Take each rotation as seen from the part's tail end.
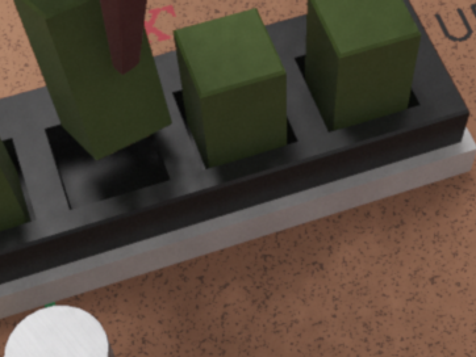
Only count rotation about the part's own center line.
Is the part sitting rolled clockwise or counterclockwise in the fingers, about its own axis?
clockwise
